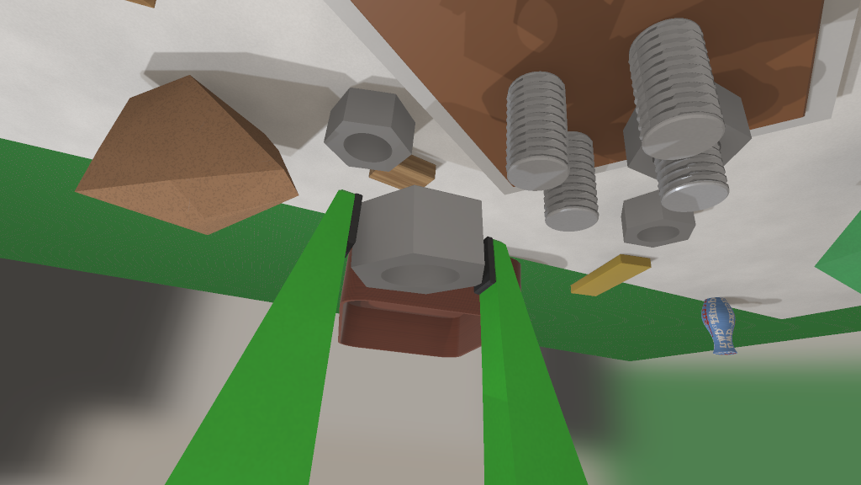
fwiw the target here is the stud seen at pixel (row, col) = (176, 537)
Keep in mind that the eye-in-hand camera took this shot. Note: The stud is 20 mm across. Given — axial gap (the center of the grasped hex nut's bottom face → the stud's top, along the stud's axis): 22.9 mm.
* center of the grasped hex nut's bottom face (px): (421, 216)
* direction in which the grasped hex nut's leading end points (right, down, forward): [0.00, -0.93, 0.37]
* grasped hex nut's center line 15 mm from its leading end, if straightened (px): (415, 268)
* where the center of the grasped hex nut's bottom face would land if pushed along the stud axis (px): (428, 147)
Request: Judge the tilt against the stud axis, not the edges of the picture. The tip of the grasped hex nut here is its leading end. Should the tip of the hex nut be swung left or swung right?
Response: It should be swung right.
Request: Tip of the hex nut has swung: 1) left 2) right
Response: 1
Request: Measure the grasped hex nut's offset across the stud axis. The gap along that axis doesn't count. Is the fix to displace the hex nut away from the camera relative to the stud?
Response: Yes
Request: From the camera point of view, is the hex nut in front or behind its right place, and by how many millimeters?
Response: In front, 14.5 mm
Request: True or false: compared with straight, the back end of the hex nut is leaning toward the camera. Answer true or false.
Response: false
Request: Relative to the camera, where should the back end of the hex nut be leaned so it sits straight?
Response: Toward the camera
